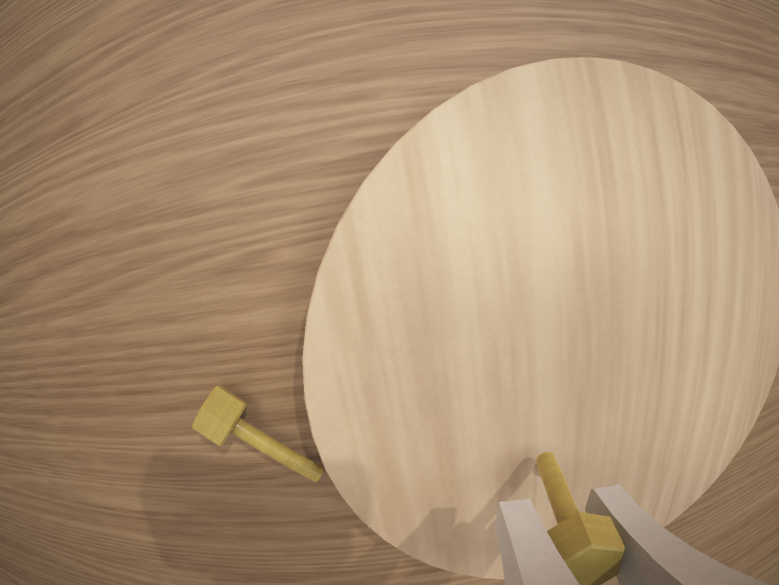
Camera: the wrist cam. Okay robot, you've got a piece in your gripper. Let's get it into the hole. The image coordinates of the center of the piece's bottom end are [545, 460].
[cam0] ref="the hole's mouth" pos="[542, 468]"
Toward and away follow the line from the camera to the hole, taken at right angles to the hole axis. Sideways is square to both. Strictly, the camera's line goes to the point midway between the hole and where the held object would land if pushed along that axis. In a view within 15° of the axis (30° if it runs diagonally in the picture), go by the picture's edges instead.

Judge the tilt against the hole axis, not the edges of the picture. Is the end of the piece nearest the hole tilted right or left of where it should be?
right
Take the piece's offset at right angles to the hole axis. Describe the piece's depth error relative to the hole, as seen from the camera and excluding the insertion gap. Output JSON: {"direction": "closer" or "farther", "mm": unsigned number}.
{"direction": "closer", "mm": 6}
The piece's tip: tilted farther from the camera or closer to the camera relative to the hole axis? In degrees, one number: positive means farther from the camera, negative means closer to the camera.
+4
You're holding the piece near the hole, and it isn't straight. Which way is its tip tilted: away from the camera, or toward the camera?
away
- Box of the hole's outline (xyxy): [533, 460, 552, 476]
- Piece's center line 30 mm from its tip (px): [584, 561]
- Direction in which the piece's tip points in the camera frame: [0.10, -0.20, 0.97]
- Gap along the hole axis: 5 mm
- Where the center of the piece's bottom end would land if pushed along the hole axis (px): [538, 448]
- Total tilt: 7°
